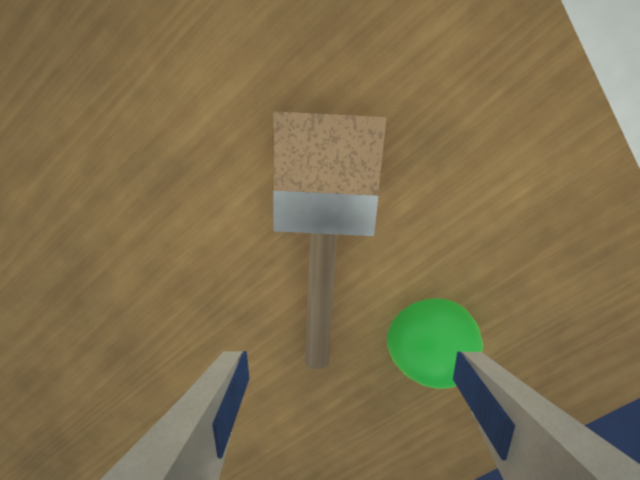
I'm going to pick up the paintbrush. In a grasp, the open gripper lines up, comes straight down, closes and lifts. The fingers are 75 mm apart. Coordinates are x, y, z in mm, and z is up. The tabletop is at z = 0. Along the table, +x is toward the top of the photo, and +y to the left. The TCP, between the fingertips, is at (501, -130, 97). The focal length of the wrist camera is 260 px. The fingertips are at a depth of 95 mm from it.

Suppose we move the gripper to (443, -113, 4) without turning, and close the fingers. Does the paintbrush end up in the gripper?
Yes.

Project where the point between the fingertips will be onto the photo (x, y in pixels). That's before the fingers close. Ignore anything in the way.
(313, 337)

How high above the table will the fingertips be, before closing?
4 mm

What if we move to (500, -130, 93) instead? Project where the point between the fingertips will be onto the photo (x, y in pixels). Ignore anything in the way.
(349, 358)

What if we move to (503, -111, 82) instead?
(300, 333)

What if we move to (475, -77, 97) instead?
(213, 417)

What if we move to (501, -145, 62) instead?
(372, 312)
